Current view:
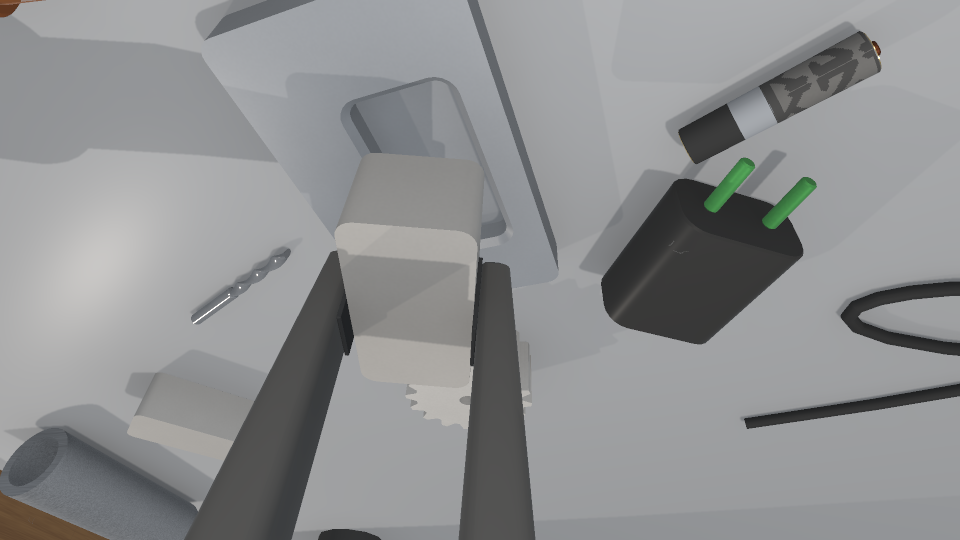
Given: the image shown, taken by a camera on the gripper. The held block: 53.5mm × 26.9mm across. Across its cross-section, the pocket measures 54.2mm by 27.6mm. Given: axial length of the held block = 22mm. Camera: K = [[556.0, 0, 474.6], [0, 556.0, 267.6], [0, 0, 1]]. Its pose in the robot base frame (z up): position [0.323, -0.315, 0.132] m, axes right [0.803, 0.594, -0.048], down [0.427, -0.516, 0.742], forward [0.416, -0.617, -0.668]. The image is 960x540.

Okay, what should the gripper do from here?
Roll the held block 21° counterclockwise, as seen from its back end. Then guide it straight in.
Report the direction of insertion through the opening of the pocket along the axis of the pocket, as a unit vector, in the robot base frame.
[0.00, 0.00, -1.00]
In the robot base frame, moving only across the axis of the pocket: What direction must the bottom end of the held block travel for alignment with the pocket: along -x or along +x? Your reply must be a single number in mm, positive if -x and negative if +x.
0.1
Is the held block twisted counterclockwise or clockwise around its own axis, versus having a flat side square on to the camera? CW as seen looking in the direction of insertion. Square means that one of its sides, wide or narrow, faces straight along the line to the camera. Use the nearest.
Counterclockwise
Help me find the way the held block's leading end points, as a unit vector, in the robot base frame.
[0.04, -0.01, -1.00]
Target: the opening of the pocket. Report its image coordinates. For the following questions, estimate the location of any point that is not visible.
[434, 180]
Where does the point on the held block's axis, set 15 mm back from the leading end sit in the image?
[415, 293]
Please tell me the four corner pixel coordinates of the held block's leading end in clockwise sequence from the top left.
[357, 151], [485, 161], [475, 320], [379, 312]
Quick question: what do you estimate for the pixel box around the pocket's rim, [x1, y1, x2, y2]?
[342, 80, 509, 255]
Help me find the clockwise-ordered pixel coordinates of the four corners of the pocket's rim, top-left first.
[342, 110], [445, 80], [509, 238], [425, 255]
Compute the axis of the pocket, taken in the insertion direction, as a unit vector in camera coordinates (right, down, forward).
[0.05, -0.74, 0.67]
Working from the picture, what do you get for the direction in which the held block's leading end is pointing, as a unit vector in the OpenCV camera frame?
[0.07, -0.72, 0.69]
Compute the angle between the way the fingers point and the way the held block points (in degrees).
0
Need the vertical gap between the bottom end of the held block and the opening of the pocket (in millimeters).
25.6
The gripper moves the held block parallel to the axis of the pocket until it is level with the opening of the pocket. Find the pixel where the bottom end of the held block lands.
[434, 180]
